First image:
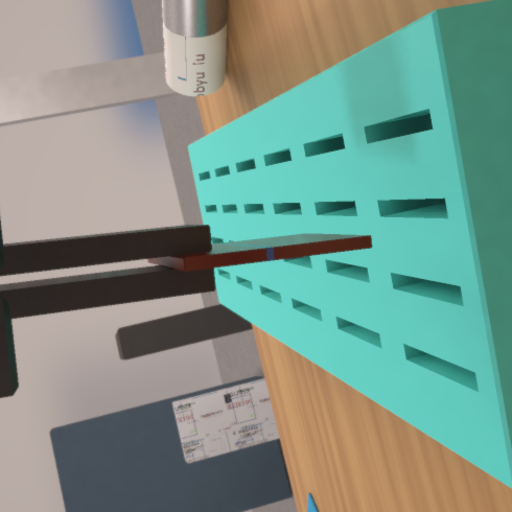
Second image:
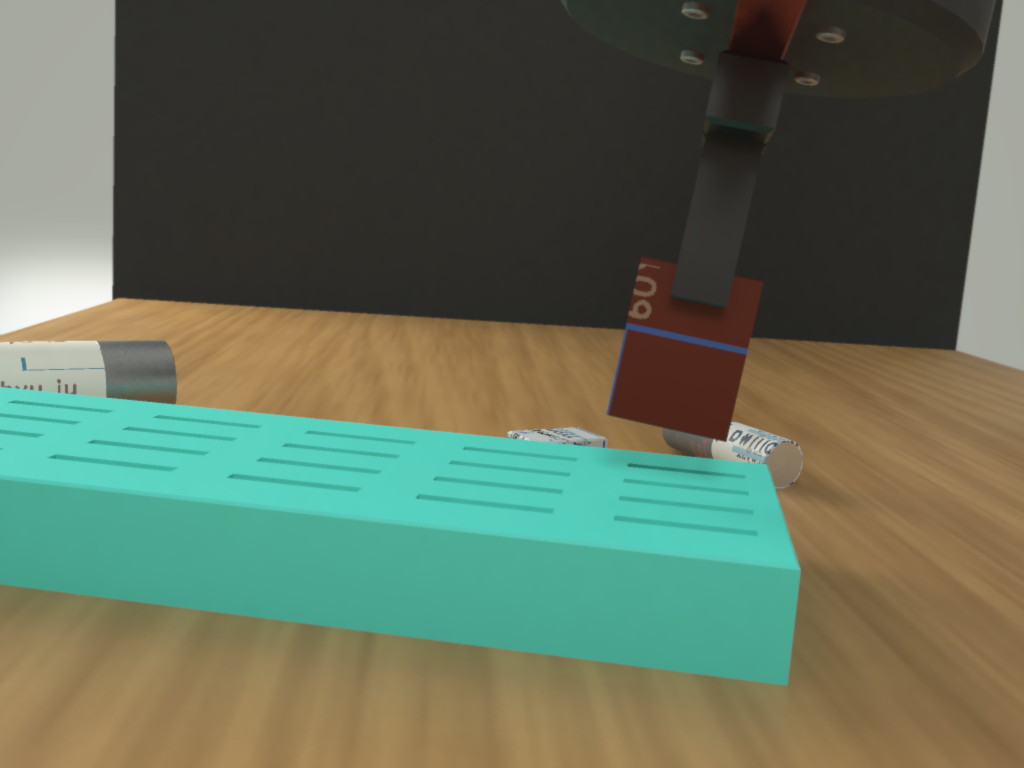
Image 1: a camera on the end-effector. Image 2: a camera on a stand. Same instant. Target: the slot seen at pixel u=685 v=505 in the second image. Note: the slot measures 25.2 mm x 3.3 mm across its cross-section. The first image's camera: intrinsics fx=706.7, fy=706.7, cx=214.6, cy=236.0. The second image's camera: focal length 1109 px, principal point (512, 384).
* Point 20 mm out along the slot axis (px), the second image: (695, 401)
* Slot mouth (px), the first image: (423, 287)
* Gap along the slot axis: 12.2 mm
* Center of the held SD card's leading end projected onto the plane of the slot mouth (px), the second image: (660, 488)
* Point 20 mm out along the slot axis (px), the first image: (317, 313)

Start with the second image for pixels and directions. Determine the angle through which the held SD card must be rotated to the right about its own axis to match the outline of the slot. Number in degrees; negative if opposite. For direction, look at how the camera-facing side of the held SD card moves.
0

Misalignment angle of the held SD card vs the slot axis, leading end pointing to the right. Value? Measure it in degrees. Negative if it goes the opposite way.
-7
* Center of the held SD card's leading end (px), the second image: (665, 428)
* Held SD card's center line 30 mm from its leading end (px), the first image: (175, 259)

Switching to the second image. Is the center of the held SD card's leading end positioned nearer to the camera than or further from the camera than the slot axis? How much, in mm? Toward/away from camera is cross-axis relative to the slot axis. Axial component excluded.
Further, 10.9 mm
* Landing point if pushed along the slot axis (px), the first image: (399, 225)

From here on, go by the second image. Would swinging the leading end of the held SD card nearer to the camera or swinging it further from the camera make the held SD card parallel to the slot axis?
Further

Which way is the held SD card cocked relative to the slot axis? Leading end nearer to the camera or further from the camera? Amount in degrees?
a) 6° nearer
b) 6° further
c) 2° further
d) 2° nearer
a
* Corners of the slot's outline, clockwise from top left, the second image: (619, 495), (753, 510), (754, 514), (618, 500)
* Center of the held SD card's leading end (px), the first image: (336, 239)

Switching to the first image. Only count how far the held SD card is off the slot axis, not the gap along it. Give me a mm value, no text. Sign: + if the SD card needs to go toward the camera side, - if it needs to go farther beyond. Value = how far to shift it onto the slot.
3.1

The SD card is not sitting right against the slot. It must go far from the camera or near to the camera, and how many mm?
Near to the camera, by 3.1 mm.
